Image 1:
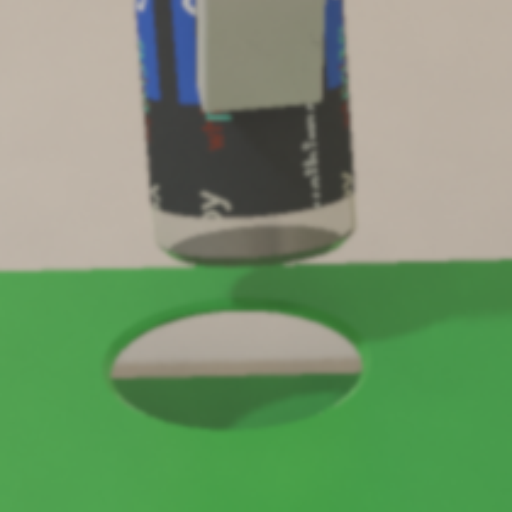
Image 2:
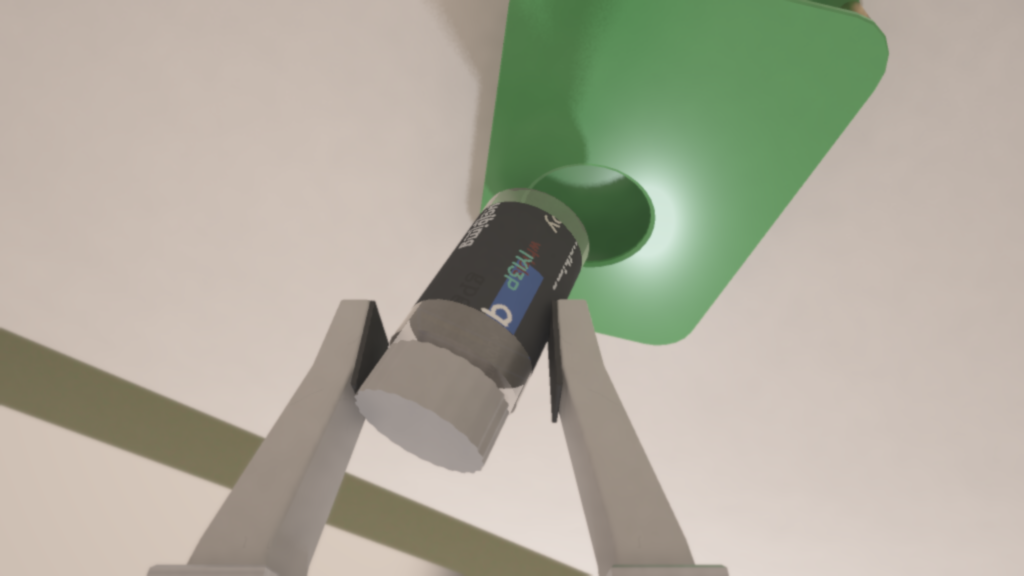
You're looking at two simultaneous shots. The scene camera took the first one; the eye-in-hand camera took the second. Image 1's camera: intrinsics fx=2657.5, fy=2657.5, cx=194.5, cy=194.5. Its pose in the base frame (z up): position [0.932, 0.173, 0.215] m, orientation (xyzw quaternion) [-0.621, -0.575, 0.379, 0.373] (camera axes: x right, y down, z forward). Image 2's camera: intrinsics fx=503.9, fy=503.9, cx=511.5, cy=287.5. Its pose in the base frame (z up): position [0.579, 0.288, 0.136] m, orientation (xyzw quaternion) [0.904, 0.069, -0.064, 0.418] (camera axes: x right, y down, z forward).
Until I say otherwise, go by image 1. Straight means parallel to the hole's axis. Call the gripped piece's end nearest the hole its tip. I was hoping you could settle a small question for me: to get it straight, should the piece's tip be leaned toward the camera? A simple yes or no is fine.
No
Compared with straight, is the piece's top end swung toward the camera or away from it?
The top end is swung away from the camera.
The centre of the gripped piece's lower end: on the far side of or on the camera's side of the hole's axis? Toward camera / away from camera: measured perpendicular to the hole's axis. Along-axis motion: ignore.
Far side
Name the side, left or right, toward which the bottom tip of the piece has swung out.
right
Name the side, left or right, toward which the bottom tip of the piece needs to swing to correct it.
left
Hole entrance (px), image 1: [236, 361]
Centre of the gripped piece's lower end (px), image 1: [256, 245]
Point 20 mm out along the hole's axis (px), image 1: [231, 240]
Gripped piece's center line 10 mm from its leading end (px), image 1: [251, 180]
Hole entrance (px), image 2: [585, 220]
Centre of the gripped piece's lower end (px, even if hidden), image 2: [537, 230]
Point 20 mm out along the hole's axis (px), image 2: [579, 269]
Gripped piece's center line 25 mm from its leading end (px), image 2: [499, 294]
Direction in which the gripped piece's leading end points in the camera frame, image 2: [0.40, -0.70, 0.60]
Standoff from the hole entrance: 12 mm
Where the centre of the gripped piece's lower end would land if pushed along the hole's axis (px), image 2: [543, 201]
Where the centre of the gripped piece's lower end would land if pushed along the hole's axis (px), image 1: [258, 317]
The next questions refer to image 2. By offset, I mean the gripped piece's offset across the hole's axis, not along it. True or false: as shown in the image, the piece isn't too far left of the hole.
False
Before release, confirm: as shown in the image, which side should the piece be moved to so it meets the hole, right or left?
Right
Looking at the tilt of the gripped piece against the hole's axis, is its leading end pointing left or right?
Right
